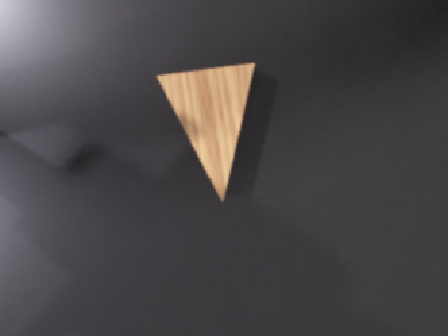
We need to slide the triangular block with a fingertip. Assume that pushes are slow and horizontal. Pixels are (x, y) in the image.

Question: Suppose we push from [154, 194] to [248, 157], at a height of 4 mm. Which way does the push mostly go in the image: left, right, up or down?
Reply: right

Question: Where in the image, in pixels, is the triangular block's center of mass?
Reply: [212, 114]

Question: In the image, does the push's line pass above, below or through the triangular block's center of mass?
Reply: Below it

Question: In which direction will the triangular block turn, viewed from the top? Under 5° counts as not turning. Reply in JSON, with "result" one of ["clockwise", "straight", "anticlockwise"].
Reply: {"result": "anticlockwise"}
